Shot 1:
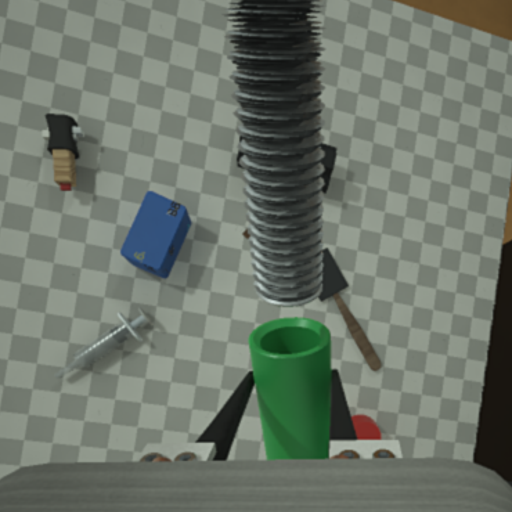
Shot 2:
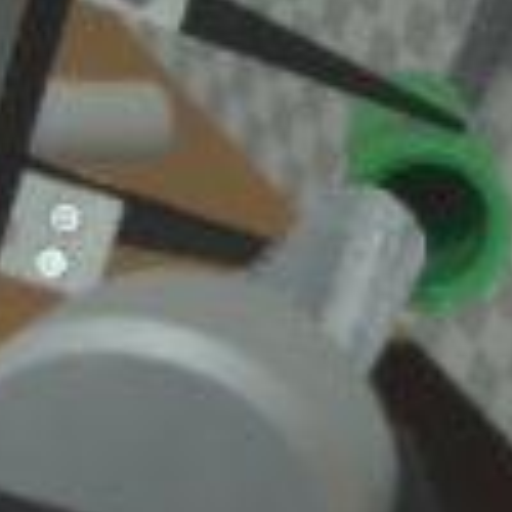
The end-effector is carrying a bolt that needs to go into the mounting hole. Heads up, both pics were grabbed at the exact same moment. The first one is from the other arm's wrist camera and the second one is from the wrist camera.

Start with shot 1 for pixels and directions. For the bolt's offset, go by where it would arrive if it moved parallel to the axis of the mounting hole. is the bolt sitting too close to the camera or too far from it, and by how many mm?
too close to the camera, 11 mm
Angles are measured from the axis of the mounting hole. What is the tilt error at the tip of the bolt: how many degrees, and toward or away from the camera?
9° away from the camera
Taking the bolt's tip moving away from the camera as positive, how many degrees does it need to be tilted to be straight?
-9°
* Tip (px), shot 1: (289,289)
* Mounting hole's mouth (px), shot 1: (289,335)
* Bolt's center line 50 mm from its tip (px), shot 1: (277,79)
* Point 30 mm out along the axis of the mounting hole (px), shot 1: (281,247)
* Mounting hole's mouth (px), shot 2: (427,228)
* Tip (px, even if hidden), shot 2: (360,248)
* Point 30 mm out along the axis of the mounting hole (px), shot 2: (436,272)
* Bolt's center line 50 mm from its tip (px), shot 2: (292,338)
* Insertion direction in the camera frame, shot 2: [-0.03, -0.35, 0.93]
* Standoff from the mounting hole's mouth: 21 mm
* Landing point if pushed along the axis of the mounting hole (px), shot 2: (360,219)
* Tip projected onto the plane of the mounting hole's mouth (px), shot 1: (294,351)
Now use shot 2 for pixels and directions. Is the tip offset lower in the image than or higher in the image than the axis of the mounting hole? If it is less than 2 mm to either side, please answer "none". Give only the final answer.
none
